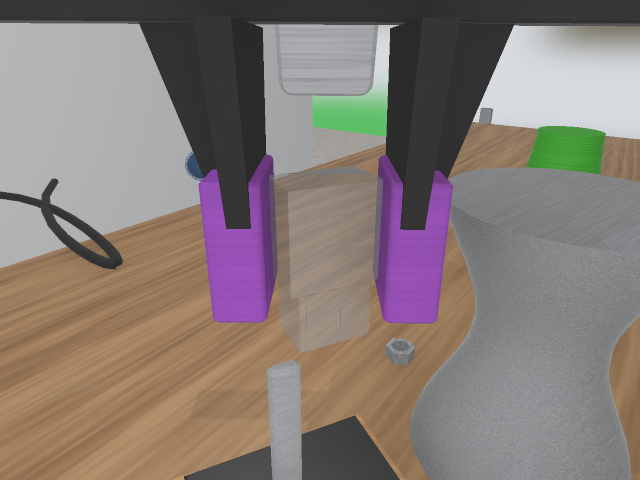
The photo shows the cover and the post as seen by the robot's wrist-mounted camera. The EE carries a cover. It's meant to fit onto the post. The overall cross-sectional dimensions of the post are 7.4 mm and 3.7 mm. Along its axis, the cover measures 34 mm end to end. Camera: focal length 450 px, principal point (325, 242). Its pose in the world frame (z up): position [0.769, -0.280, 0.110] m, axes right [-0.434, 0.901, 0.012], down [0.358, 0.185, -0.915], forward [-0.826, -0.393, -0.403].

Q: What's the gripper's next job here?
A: Move the cover 8.8 mm to the left and 5.8 mm nearer to the camera. Then push it straight on.
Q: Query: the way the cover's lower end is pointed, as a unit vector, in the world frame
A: [0.01, 0.01, -1.00]
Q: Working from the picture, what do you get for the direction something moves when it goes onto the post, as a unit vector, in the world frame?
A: [0.00, 0.00, -1.00]
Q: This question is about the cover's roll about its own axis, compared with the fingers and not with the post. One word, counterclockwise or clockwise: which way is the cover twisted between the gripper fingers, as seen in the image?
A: counterclockwise
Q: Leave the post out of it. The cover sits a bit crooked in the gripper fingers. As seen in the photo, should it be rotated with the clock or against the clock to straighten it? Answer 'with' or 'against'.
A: with
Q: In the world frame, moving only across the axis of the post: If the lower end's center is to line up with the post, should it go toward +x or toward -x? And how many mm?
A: 9.3 mm +x
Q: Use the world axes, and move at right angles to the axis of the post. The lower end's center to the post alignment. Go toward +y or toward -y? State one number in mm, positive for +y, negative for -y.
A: -4.9
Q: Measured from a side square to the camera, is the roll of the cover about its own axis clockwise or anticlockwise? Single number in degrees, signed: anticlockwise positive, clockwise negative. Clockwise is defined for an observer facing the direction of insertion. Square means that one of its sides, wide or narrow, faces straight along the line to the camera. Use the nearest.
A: 25.5
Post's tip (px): (283, 365)
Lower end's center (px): (323, 328)
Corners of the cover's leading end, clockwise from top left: (279, 322), (343, 306), (370, 334), (300, 354)
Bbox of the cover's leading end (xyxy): [279, 306, 370, 354]
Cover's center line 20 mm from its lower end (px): (323, 245)
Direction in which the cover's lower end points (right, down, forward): [0.00, 0.92, 0.39]
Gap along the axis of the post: 5.2 mm
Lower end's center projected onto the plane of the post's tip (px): (323, 347)
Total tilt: 0.8 degrees
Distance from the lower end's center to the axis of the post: 10.5 mm
